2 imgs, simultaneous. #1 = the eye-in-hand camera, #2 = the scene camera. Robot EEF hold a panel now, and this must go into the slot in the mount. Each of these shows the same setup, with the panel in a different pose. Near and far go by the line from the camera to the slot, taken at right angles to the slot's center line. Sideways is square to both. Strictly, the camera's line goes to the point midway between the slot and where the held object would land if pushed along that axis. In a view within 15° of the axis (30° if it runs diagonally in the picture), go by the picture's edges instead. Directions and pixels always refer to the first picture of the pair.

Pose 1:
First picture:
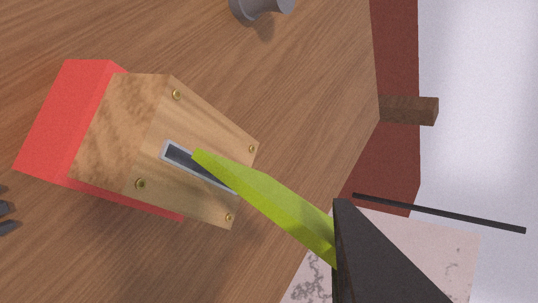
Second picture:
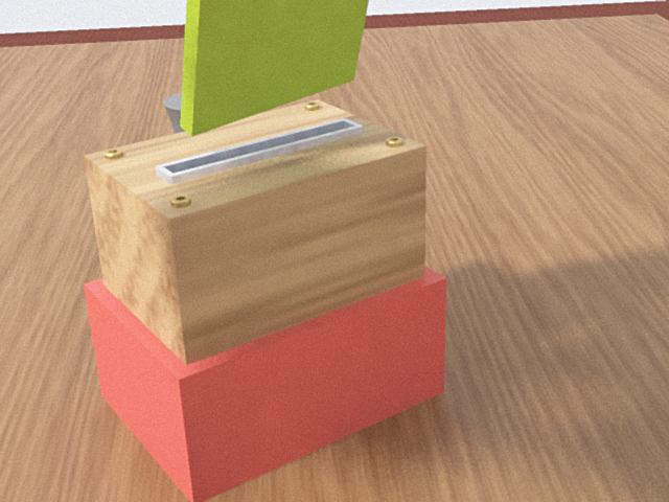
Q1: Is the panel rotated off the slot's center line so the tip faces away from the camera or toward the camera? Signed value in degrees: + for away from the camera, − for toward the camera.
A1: 4
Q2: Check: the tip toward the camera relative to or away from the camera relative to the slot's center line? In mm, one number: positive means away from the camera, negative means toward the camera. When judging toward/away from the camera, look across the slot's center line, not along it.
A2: 7.0
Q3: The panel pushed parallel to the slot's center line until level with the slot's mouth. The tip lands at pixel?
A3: (219, 163)
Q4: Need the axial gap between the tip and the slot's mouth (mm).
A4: 8.0 mm

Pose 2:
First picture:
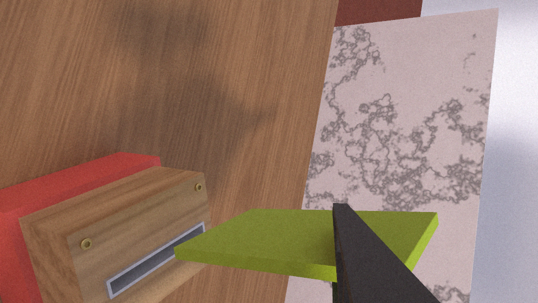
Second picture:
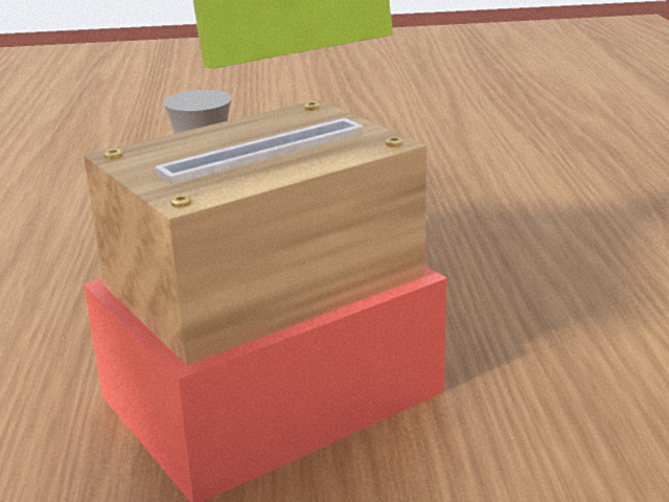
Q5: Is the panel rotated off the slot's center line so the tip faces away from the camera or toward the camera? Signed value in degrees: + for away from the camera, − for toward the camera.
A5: 6
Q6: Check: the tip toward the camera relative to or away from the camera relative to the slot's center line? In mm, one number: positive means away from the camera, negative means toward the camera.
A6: 8.3
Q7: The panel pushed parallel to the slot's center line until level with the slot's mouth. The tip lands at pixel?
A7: (188, 222)
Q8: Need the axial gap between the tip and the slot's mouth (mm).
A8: 18.4 mm
